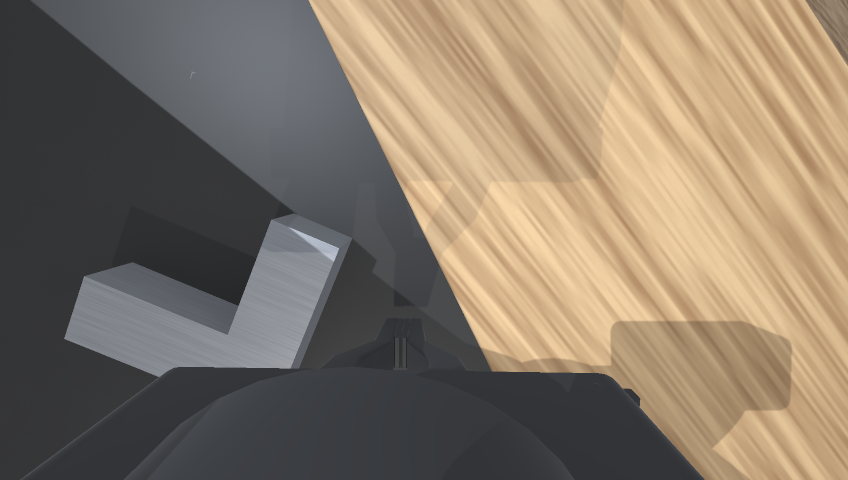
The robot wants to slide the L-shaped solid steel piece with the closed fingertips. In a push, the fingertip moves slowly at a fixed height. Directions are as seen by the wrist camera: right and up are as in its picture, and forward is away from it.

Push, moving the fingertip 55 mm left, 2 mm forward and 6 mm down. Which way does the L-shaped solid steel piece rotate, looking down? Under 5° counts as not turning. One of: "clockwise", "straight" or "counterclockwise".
clockwise

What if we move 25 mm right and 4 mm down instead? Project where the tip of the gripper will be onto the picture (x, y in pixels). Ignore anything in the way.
(466, 343)

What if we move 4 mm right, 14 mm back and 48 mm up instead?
(412, 209)
